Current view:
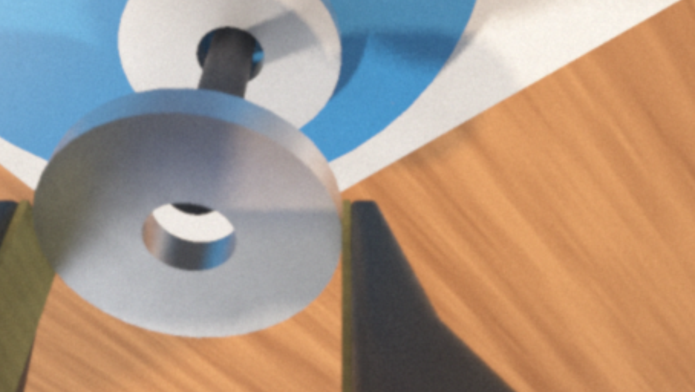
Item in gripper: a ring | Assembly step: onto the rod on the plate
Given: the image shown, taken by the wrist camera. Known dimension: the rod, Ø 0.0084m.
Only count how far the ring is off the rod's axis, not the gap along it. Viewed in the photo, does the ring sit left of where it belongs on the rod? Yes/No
No

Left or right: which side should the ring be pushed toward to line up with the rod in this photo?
left

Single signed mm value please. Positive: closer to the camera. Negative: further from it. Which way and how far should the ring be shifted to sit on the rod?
2

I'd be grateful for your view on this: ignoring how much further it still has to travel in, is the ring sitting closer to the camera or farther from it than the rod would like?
farther
